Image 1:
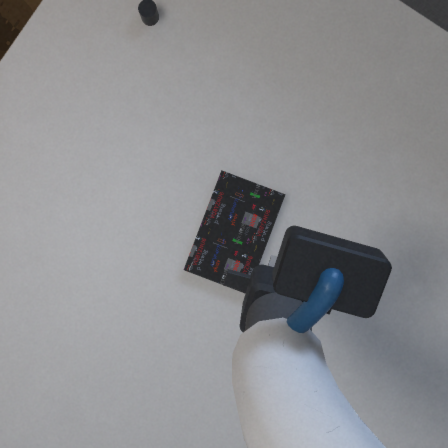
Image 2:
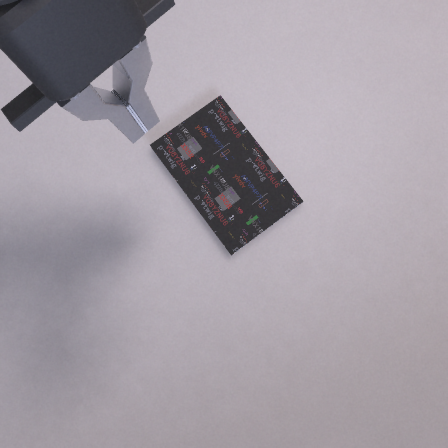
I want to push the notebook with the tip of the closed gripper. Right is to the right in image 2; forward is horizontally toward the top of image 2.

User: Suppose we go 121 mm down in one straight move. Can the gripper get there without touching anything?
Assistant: Yes.
